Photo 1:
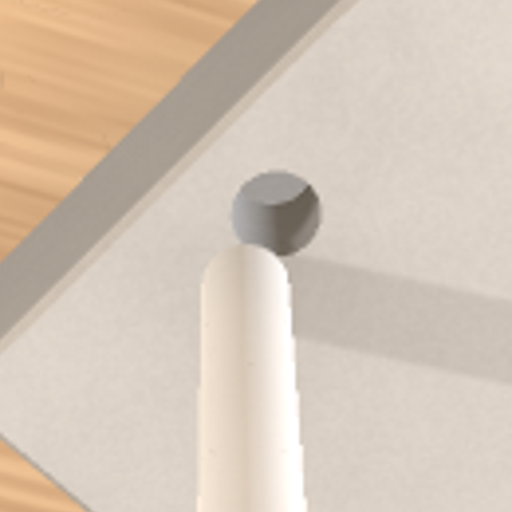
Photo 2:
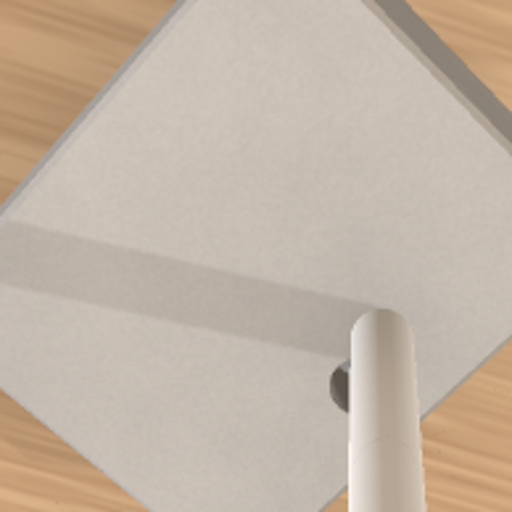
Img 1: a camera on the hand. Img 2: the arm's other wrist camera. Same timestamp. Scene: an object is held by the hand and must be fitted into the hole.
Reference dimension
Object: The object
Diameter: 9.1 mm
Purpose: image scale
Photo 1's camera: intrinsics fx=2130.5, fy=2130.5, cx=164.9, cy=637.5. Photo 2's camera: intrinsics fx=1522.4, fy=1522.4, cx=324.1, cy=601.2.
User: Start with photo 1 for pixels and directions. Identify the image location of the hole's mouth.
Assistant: (276, 214)

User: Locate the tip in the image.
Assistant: (245, 285)

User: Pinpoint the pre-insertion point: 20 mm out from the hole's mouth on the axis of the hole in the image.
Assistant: (281, 290)

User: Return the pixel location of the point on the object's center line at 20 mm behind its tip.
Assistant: (247, 364)

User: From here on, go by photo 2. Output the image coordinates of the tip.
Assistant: (381, 338)

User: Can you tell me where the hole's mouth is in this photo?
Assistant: (360, 386)

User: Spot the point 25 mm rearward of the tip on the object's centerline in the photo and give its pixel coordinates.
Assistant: (384, 409)

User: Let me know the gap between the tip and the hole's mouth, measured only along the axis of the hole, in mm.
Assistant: 0.2 mm

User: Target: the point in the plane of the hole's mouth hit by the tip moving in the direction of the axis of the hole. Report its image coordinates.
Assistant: (381, 337)

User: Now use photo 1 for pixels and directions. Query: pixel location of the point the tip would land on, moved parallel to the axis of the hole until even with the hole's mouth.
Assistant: (245, 284)

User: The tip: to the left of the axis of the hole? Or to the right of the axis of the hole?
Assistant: left

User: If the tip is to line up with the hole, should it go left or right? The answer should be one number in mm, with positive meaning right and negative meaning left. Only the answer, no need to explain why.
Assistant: +3.6

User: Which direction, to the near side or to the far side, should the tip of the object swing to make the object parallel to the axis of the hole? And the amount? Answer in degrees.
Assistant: near side, 1 deg

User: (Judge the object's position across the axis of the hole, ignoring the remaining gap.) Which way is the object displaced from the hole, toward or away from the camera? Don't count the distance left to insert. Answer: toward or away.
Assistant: away
